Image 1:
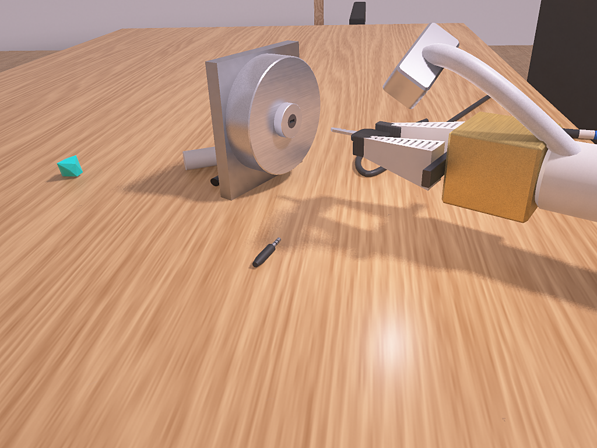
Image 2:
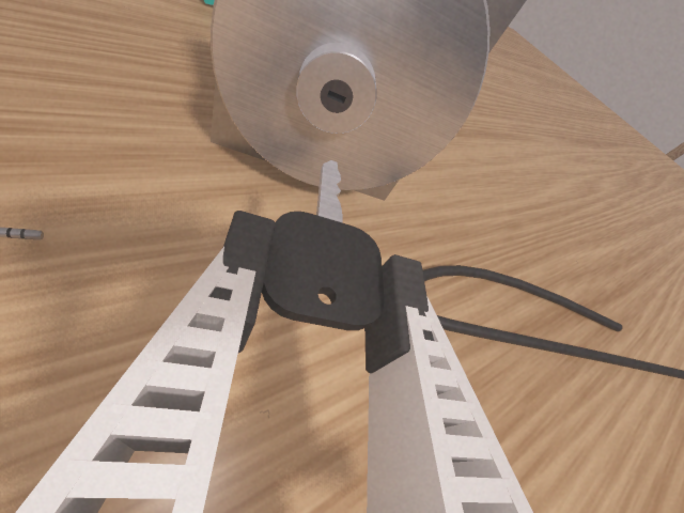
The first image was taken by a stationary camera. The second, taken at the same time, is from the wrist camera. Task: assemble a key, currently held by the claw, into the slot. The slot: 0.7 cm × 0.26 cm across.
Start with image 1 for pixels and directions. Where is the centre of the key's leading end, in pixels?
(331, 128)

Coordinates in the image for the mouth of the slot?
(292, 121)

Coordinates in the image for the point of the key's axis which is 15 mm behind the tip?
(346, 131)

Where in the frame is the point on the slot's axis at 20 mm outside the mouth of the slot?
(310, 124)

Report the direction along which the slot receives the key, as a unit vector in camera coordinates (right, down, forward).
[-0.80, -0.26, 0.53]

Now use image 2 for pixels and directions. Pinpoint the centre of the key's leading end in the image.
(332, 164)

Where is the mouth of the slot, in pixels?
(336, 97)

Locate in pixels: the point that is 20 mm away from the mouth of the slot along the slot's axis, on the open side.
(334, 125)

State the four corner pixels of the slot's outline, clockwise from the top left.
(329, 90), (346, 97), (343, 103), (326, 96)

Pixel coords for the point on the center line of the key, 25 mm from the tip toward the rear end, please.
(329, 225)

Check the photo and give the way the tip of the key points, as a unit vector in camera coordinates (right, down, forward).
[0.02, -0.80, 0.60]

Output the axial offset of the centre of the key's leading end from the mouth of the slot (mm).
41.7

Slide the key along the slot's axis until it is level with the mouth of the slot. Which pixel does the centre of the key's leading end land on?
(336, 96)

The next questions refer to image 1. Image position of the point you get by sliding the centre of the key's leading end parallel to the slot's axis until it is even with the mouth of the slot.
(292, 121)
